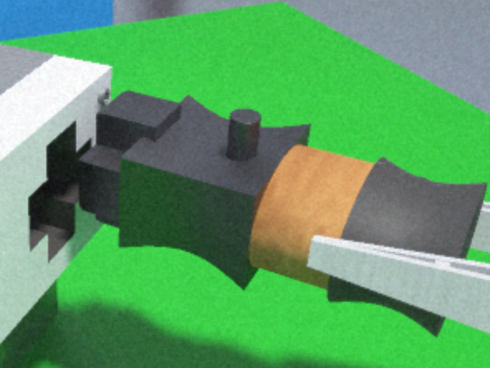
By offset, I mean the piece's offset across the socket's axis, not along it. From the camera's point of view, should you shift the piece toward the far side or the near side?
The near side
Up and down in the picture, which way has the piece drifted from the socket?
Up
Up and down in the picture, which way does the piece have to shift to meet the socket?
Down
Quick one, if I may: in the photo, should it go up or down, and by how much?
Down, 11.2 mm
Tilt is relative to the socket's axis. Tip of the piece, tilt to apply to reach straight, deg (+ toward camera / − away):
3°
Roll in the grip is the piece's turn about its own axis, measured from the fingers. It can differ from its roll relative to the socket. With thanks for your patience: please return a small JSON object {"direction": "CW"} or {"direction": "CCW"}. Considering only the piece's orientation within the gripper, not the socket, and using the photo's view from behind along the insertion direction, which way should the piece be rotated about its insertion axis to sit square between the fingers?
{"direction": "CW"}
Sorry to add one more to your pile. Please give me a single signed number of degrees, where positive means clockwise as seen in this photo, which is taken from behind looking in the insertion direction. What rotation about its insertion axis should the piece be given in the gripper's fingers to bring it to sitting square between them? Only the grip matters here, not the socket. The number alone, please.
17
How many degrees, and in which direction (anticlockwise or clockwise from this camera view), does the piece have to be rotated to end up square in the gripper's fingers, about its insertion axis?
17°, clockwise
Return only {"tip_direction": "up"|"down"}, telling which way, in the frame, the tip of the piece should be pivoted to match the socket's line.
{"tip_direction": "down"}
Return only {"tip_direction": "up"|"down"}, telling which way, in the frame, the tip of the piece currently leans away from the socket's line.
{"tip_direction": "up"}
